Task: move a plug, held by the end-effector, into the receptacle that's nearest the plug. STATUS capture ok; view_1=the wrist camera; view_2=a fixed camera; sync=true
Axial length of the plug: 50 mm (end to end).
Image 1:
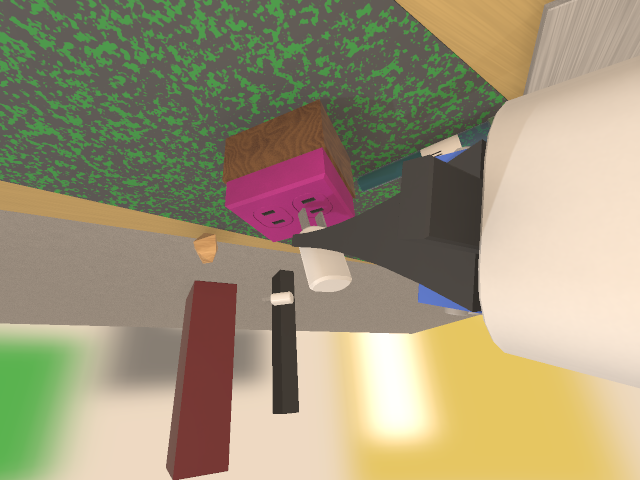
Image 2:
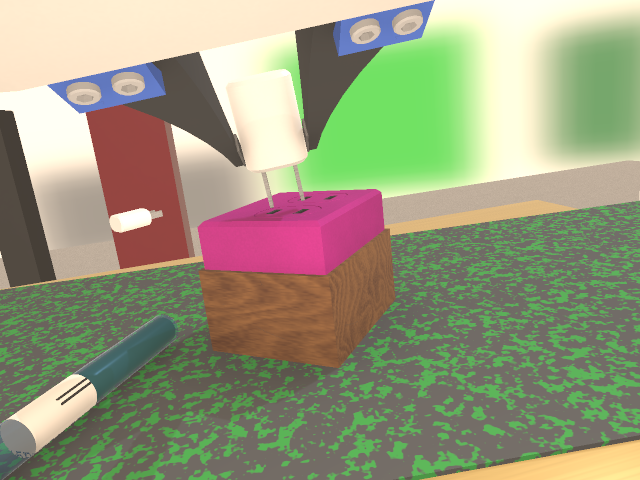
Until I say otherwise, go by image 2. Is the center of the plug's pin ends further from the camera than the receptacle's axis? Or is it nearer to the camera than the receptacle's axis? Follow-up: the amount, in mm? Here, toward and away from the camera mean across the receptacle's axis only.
2.9 mm further
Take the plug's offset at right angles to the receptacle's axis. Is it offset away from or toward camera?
Away
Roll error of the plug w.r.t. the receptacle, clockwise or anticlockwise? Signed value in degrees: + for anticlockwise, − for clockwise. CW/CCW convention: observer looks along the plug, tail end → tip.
31.9
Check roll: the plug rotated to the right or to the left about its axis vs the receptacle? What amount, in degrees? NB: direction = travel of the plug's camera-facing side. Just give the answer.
31.9 degrees right
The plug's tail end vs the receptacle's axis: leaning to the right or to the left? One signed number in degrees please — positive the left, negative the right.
5.7
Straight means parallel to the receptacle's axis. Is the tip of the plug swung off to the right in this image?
Yes.
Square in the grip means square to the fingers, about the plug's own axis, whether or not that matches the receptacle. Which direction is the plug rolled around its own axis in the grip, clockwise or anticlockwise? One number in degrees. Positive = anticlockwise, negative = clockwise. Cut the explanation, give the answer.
0.0
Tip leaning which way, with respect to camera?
Away from the camera.
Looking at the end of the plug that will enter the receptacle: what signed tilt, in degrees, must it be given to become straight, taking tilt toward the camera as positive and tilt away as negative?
9.5°
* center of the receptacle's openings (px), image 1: [312, 205]
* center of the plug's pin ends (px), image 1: [309, 212]
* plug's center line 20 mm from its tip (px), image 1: [318, 239]
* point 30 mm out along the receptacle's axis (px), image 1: [316, 250]
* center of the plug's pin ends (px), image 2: [287, 202]
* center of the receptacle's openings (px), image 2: [287, 211]
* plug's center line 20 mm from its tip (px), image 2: [275, 154]
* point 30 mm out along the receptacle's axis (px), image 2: [277, 135]
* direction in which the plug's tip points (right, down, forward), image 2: [0.19, 0.89, 0.41]
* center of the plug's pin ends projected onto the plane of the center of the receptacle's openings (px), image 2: [288, 210]
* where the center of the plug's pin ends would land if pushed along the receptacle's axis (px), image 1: [309, 207]
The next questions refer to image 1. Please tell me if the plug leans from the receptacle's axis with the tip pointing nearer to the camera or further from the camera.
further
